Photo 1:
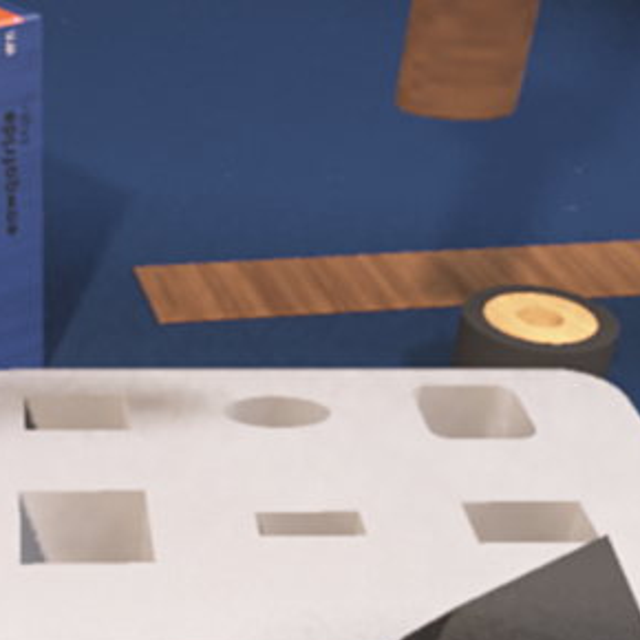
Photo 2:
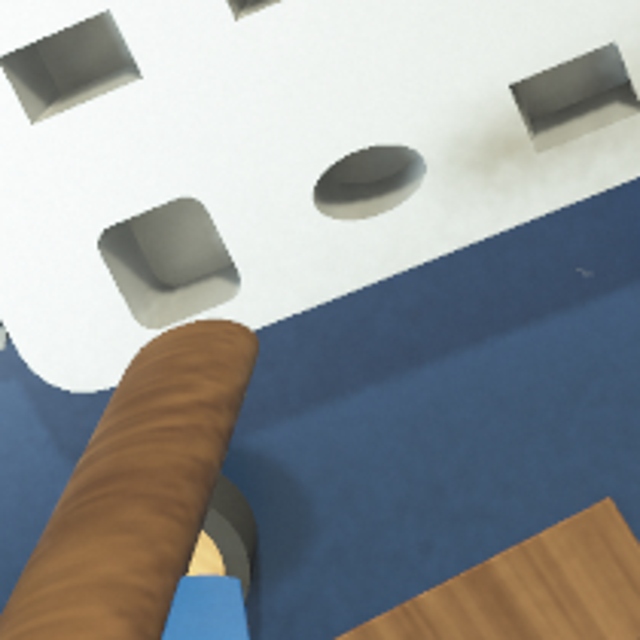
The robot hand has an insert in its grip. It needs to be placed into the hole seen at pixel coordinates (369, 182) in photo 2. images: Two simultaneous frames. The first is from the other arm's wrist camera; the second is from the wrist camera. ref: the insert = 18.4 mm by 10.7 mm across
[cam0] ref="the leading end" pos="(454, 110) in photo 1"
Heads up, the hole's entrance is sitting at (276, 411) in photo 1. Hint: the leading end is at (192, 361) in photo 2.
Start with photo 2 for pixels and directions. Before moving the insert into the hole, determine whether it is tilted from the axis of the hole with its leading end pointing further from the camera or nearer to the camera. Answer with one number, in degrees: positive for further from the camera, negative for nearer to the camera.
-1.0
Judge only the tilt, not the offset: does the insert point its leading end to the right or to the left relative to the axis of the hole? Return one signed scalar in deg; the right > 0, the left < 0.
1.1
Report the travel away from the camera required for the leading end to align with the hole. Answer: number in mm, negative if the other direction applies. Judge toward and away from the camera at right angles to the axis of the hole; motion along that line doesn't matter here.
-13
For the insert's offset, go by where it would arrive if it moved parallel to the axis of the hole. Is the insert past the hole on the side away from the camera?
Yes
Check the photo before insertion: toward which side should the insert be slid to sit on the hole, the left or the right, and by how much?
The right, 17 mm
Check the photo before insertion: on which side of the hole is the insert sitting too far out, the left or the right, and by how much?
The left, 17 mm
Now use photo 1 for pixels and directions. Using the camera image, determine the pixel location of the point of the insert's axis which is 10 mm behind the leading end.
(468, 39)
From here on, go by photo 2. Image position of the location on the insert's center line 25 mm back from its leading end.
(153, 455)
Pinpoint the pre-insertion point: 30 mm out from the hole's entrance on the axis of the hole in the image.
(359, 247)
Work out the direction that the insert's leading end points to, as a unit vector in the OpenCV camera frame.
[0.03, -0.33, 0.95]
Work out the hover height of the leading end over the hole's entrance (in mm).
51
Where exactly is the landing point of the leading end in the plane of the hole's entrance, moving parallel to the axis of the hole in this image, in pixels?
(241, 229)
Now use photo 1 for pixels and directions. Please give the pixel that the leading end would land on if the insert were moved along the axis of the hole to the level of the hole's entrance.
(400, 413)
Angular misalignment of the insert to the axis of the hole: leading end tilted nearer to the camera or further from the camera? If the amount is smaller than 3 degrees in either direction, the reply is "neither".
neither
